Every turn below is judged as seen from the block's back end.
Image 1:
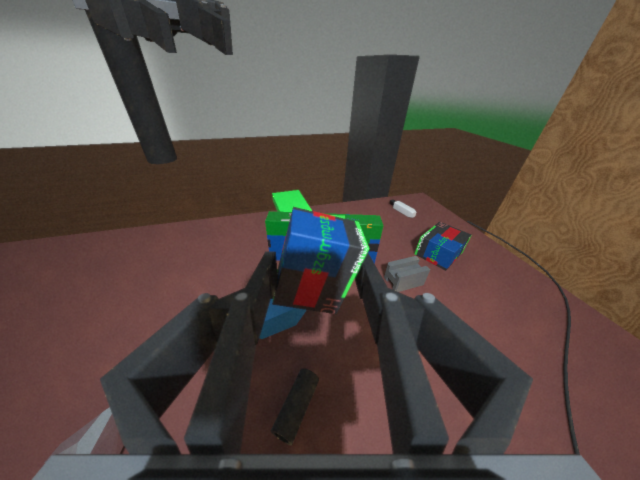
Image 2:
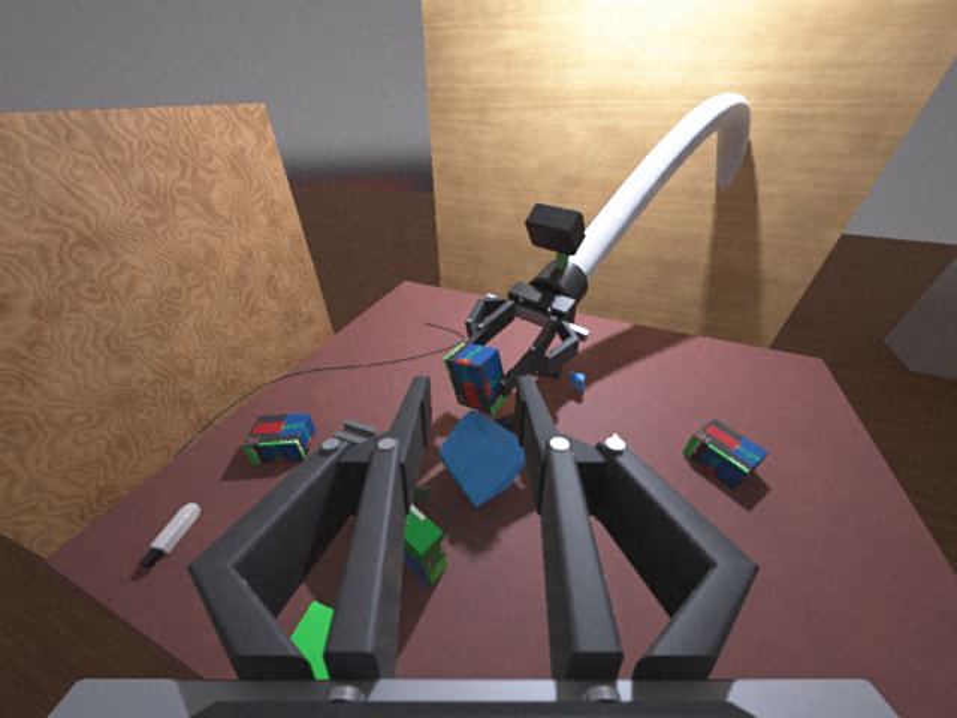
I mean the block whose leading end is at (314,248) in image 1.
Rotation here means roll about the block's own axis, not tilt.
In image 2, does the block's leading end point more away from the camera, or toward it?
Toward

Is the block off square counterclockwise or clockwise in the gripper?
Clockwise
